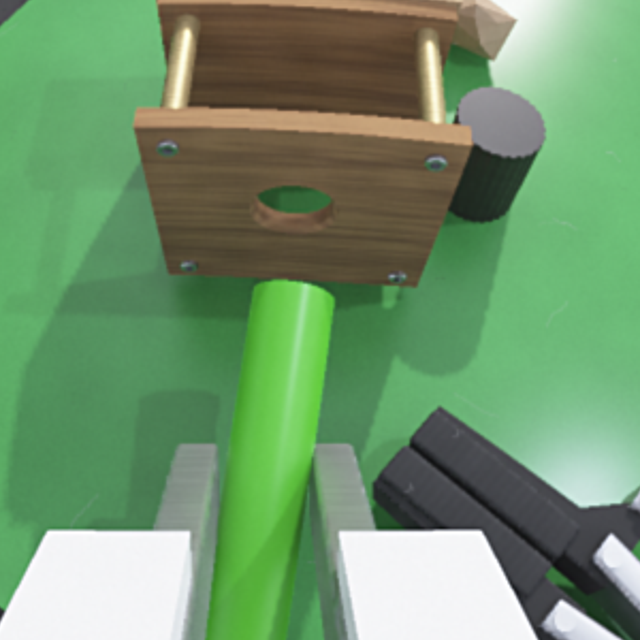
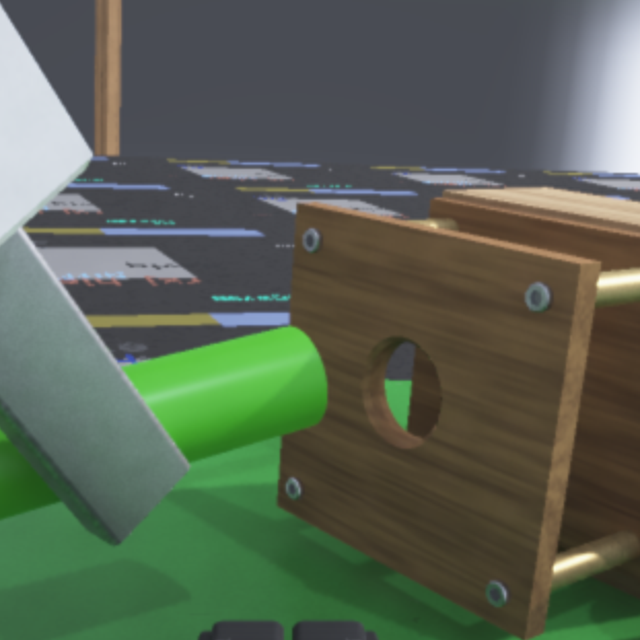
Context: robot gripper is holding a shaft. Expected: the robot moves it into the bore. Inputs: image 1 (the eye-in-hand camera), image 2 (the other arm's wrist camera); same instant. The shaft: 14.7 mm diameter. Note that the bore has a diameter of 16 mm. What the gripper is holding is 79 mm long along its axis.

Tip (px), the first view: (293, 295)
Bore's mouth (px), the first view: (293, 210)
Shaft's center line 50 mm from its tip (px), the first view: (252, 574)
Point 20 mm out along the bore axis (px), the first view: (289, 299)
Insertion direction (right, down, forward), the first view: [0.05, -0.97, 0.24]
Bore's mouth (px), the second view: (400, 392)
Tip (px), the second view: (297, 376)
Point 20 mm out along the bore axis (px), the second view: (302, 410)
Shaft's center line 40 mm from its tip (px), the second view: (32, 449)
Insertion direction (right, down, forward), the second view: [0.78, -0.15, 0.61]
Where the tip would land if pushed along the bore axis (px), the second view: (406, 359)
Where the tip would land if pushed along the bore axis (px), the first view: (298, 195)

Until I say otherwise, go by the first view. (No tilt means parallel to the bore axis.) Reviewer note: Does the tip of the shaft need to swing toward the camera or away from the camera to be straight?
The tip needs to swing 7.6° away from the camera.

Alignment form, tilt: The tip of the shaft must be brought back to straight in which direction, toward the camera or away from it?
The tip must be brought back 7.6° away from the camera.

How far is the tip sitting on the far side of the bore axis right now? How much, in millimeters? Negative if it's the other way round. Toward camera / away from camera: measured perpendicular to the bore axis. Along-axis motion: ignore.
-5.5

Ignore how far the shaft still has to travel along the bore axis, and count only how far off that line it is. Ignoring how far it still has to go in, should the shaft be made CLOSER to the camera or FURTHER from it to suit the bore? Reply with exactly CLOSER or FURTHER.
FURTHER

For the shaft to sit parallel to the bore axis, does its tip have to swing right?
No

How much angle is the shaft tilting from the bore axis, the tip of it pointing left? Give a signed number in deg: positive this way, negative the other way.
-5.5

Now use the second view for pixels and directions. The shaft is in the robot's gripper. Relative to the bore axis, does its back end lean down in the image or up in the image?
Down

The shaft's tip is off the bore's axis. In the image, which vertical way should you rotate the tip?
Down
